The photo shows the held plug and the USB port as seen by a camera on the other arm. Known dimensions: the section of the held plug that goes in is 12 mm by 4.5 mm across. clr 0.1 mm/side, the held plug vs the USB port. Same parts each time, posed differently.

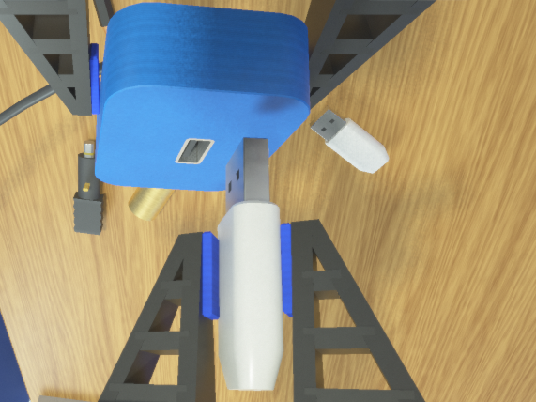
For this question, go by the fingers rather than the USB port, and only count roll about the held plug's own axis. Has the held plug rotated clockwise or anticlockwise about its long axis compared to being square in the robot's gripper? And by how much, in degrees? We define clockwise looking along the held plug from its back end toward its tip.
30° clockwise
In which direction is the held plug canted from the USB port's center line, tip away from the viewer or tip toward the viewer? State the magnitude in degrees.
3° away
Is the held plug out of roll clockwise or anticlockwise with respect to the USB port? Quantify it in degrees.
2° anticlockwise
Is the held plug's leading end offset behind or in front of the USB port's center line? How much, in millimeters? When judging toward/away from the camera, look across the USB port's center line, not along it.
18 mm in front
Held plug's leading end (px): [245, 152]
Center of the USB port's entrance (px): [193, 151]
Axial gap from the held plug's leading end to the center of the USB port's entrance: 8 mm

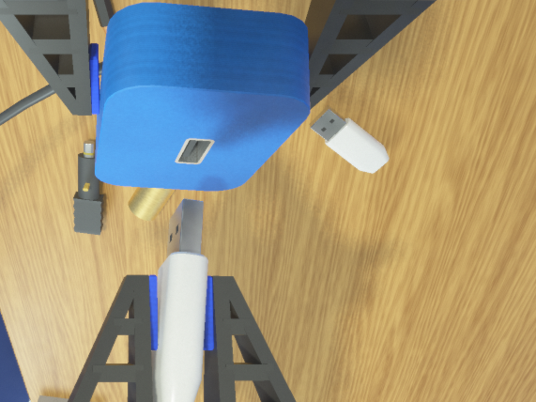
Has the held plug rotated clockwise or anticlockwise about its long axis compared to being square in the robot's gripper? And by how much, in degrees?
1° clockwise
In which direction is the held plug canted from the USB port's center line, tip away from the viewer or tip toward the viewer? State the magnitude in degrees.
7° away
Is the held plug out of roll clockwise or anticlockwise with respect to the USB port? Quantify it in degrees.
3° clockwise
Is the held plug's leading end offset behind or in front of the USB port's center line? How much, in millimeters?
1 mm in front
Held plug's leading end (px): [186, 210]
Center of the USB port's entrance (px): [193, 151]
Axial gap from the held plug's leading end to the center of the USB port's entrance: 14 mm
